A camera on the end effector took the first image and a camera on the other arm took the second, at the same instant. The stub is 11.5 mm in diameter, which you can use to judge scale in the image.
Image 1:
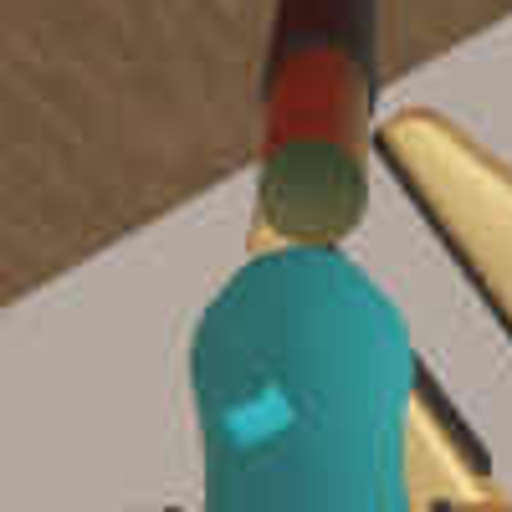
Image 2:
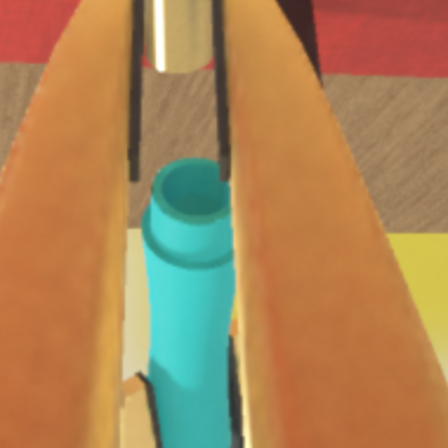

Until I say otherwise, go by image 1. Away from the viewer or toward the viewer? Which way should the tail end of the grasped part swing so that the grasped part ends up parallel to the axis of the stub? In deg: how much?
2° away
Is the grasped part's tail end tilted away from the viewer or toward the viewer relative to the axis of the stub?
toward
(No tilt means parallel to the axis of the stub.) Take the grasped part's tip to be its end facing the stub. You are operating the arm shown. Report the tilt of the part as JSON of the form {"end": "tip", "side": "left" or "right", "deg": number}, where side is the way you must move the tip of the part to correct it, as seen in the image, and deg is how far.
{"end": "tip", "side": "right", "deg": 2}
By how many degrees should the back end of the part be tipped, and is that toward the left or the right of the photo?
2°, toward the left.
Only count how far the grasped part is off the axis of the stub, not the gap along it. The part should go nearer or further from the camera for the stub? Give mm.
Nearer, 3.9 mm.
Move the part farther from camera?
No
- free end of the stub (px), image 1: [311, 192]
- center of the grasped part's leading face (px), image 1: [300, 329]
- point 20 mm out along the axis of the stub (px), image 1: [306, 257]
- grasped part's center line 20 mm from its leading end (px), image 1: [302, 410]
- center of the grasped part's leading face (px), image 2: [196, 189]
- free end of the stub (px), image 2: [179, 50]
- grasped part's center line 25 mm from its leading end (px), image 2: [191, 285]
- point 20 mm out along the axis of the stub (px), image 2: [181, 140]
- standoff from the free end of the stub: 28.7 mm
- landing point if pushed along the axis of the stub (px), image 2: [194, 61]
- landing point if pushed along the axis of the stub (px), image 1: [308, 228]
